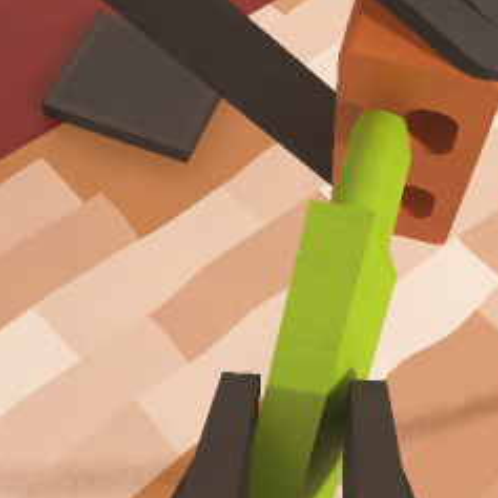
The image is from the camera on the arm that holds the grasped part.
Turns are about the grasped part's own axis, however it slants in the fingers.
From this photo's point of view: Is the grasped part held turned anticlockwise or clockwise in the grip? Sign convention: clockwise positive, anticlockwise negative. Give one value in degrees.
-12
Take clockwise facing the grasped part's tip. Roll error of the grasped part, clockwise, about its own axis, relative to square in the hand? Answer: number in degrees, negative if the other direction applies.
12
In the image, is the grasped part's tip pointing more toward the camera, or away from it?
Away
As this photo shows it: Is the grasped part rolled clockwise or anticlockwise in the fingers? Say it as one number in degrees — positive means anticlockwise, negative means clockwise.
12
